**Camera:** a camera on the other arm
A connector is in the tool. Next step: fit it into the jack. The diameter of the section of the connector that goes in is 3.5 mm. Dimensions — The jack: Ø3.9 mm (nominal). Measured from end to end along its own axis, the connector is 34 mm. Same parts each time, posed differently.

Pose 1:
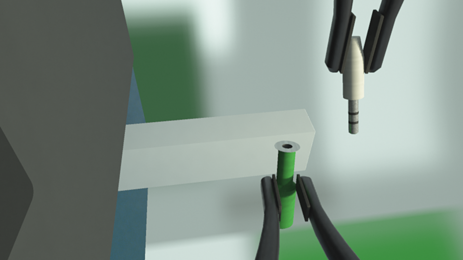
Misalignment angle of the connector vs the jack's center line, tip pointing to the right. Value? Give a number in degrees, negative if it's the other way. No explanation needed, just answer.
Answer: +8.5
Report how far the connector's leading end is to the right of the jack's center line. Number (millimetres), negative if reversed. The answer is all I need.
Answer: +22.6
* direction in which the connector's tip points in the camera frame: [0.15, 0.91, 0.40]

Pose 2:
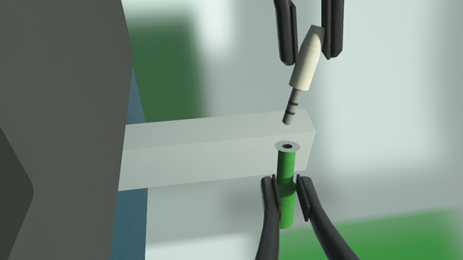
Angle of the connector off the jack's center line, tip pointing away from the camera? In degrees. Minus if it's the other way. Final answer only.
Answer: -2.7
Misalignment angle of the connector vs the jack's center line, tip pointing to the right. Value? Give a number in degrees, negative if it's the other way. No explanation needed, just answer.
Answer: -13.0
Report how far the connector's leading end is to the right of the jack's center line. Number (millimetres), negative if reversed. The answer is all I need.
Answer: -1.0
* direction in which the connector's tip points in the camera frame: [-0.23, 0.89, 0.40]

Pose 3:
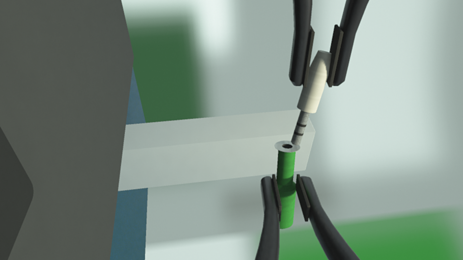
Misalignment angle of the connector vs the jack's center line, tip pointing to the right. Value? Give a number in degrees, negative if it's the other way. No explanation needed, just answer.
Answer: -11.6
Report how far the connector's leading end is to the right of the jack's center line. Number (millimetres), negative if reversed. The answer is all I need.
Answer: +2.7
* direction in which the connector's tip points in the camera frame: [-0.20, 0.89, 0.41]

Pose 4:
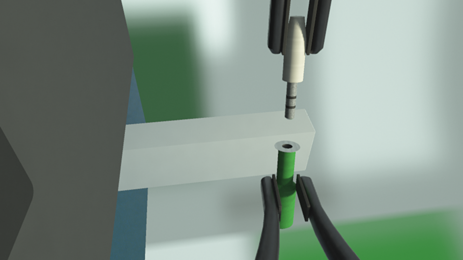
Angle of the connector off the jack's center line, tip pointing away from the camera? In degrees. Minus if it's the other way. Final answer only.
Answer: 0.0
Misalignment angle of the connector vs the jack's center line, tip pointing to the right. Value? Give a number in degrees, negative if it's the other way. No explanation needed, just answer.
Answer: 0.0
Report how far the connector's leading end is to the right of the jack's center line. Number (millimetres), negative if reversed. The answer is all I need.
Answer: 0.0
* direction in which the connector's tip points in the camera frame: [0.00, 0.91, 0.41]
